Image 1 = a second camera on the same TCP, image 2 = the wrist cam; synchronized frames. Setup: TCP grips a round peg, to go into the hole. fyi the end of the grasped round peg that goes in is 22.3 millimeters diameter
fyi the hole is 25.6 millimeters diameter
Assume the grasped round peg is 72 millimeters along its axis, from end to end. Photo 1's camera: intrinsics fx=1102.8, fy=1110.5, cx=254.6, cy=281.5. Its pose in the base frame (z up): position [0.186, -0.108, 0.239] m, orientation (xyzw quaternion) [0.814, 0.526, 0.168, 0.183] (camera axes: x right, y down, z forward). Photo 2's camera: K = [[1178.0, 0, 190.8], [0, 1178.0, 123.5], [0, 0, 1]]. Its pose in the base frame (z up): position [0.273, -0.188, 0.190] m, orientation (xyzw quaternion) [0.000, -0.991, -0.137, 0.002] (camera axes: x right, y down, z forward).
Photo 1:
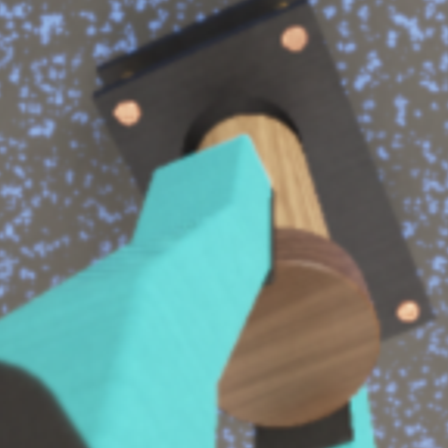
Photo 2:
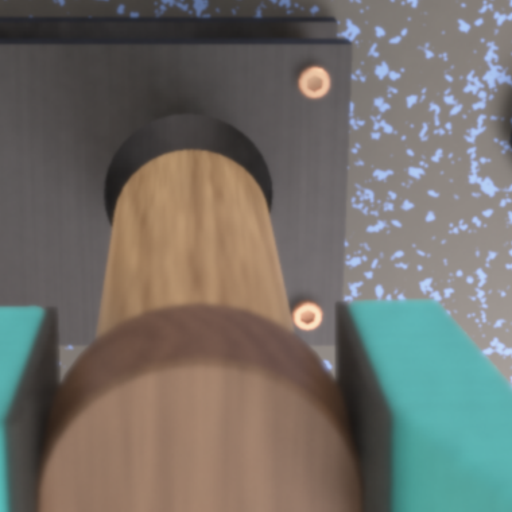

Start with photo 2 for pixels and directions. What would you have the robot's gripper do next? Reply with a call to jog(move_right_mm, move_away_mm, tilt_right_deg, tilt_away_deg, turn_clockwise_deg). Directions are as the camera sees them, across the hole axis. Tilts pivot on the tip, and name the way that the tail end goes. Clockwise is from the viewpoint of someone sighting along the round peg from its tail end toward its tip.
jog(-0.5, -1.0, 0, 0, 0)
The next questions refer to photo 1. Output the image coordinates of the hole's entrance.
[242, 154]
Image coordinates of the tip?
[248, 163]
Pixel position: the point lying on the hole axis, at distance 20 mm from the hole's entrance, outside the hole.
[249, 192]
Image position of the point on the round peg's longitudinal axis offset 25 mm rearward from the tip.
[258, 214]
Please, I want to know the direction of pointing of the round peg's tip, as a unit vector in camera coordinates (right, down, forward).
[-0.08, -0.47, 0.88]
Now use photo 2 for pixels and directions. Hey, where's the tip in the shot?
[191, 219]
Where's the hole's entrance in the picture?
[188, 195]
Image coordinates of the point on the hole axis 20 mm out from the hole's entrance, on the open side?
[188, 244]
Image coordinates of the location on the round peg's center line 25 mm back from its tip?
[193, 288]
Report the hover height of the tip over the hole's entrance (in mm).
7.4
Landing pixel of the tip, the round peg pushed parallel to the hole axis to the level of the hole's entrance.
[191, 201]
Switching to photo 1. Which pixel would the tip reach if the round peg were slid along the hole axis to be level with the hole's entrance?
[246, 150]
